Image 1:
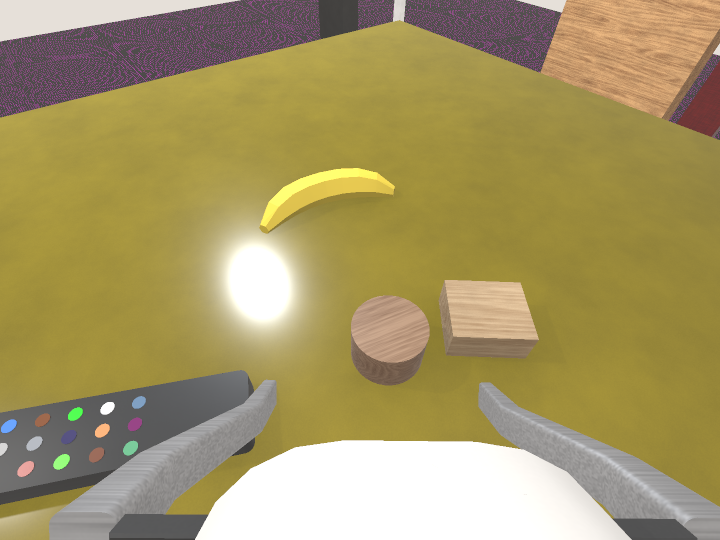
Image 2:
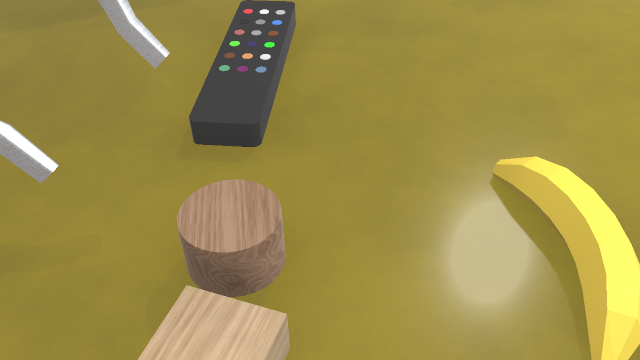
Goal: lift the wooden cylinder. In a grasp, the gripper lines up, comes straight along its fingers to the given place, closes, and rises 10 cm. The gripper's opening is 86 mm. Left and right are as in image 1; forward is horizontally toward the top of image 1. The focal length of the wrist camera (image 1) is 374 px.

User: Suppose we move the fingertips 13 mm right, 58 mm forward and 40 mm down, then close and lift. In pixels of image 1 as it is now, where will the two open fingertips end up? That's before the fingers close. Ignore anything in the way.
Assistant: (322, 328) and (463, 330)

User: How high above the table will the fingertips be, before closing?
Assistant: 27 mm

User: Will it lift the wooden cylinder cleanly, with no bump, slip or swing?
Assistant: Yes
